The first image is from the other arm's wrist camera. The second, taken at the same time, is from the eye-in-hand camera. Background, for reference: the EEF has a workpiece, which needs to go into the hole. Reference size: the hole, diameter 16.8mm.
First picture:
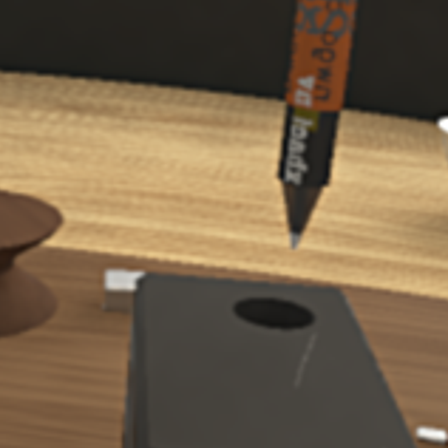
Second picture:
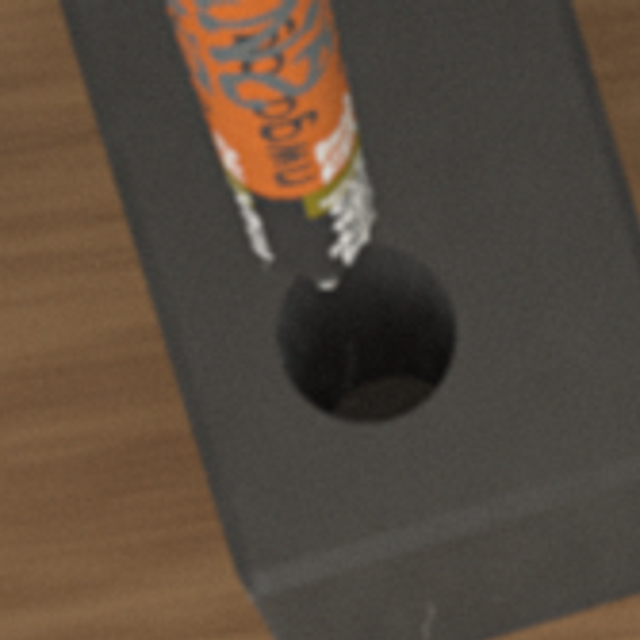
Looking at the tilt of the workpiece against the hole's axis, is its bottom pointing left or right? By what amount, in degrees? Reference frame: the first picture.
0.0°
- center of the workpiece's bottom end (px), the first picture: (293, 249)
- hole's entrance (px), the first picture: (274, 313)
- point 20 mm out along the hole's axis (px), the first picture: (287, 217)
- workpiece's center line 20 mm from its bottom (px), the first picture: (307, 150)
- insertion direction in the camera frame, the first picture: [-0.10, 0.87, 0.48]
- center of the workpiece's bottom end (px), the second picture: (328, 281)
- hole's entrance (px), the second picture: (366, 333)
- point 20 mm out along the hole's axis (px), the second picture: (344, 246)
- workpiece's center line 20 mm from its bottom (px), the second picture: (299, 181)
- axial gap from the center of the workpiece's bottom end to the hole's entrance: 13.8 mm
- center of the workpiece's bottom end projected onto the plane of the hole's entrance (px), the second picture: (344, 339)
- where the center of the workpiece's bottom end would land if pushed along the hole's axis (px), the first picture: (284, 314)
